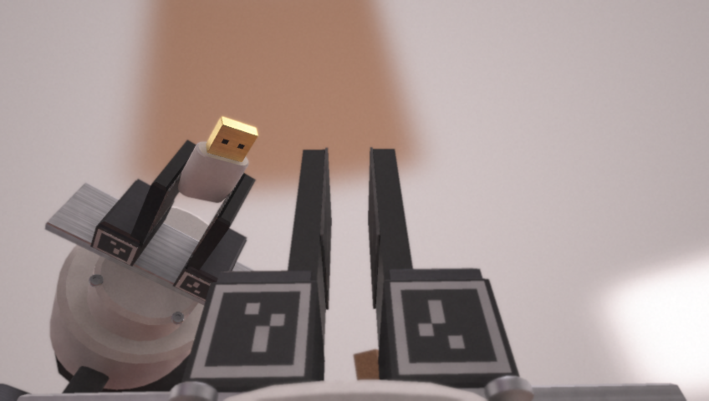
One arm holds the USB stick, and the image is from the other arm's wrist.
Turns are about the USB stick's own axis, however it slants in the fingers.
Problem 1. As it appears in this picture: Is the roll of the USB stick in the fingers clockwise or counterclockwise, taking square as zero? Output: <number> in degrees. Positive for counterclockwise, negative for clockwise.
27
